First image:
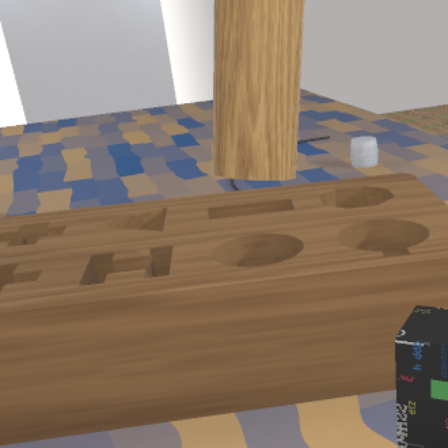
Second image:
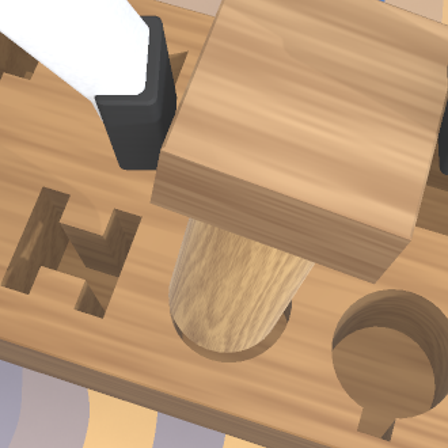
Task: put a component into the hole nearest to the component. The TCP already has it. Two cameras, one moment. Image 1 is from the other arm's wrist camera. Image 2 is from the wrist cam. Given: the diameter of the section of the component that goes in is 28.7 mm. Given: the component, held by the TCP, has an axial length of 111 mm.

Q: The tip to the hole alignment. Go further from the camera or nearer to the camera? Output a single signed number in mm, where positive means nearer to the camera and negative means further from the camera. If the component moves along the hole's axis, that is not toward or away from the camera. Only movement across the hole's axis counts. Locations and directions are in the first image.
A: -5.7
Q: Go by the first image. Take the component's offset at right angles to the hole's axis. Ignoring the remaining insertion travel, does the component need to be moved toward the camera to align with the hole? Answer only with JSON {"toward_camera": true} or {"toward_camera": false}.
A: {"toward_camera": false}
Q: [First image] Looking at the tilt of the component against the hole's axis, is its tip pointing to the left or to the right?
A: left
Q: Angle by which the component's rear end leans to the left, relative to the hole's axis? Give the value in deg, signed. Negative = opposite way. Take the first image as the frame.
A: -9
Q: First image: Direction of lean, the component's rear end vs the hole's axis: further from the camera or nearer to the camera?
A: further
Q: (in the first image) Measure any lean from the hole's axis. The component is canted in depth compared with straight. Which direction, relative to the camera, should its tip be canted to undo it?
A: Away from the camera
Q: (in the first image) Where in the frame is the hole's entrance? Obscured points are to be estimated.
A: [258, 249]
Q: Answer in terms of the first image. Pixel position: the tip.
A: [254, 174]
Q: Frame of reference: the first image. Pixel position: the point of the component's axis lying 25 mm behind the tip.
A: [256, 98]
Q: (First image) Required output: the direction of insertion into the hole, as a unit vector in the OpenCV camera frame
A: [0.07, 0.89, 0.45]
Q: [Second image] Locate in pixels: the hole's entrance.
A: [230, 300]
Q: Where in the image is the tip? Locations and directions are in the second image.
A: [225, 295]
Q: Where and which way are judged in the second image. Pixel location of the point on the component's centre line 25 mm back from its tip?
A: [240, 263]
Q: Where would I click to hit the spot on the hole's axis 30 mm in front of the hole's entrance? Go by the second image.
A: [226, 271]
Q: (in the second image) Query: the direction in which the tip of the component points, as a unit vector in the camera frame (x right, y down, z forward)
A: [-0.18, 0.46, 0.87]
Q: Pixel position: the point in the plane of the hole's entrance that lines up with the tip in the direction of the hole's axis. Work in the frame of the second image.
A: [229, 321]
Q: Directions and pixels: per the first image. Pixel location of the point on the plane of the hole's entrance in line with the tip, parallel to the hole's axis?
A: [263, 253]
